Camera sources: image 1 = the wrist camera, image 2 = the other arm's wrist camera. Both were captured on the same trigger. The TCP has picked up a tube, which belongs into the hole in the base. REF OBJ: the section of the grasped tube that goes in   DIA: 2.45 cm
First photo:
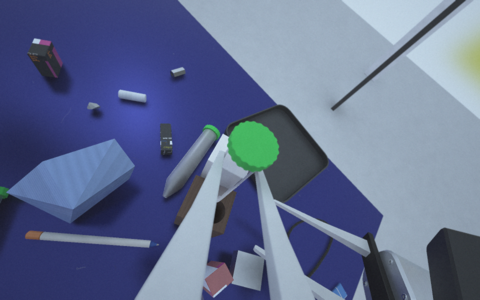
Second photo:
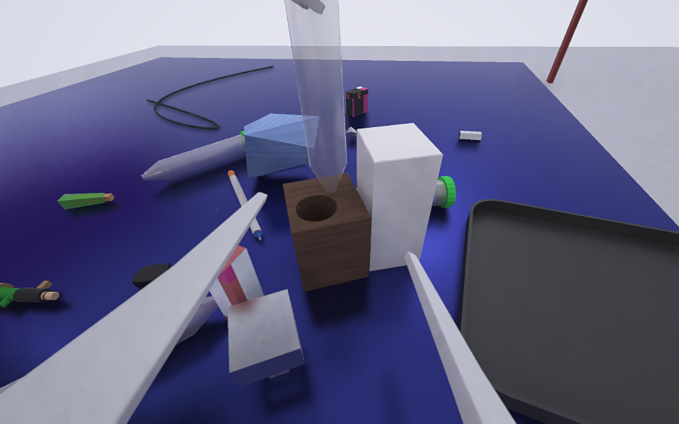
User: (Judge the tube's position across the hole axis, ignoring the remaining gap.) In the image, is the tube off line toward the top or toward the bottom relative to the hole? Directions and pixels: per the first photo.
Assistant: Toward the top
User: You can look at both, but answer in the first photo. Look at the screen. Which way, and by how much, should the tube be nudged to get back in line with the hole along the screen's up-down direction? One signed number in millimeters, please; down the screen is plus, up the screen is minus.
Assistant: +15.6 mm
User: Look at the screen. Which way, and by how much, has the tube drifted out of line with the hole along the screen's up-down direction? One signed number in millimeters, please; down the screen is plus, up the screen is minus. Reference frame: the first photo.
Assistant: -15.6 mm
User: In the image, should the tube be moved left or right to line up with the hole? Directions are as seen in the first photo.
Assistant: Right
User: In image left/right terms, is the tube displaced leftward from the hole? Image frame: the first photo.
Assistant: Yes
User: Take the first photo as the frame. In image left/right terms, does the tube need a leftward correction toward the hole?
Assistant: No
